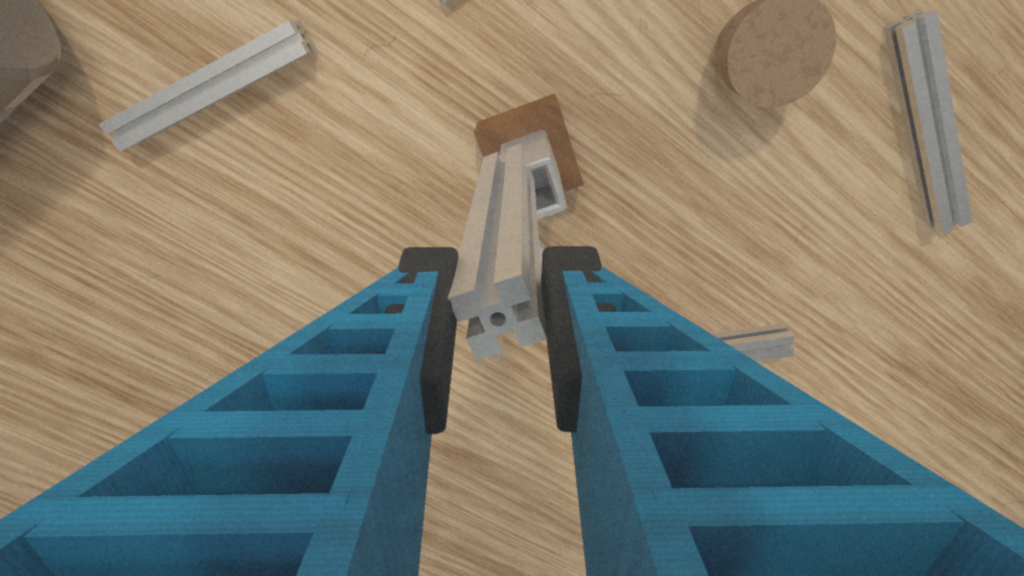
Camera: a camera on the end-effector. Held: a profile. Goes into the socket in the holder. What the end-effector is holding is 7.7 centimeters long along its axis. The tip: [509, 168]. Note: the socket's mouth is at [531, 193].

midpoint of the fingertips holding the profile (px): [500, 271]
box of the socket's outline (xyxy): [506, 168, 556, 217]
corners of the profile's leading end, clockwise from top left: [483, 157], [521, 143], [534, 180], [497, 193]
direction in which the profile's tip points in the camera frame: [0.01, -0.45, 0.89]
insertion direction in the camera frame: [0.01, -0.46, 0.89]
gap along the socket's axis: 4.9 mm
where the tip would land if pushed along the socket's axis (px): [509, 163]
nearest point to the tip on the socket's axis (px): [532, 199]
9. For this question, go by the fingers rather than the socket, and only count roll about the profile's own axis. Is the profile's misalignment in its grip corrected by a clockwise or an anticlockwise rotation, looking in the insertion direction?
Clockwise
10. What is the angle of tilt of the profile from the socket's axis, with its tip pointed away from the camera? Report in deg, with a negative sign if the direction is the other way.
+1
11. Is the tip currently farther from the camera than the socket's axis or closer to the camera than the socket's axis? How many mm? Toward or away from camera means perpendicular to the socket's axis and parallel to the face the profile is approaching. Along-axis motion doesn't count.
closer, 8.1 mm
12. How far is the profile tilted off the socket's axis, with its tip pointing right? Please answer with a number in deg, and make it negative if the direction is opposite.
0
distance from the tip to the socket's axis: 10.0 mm
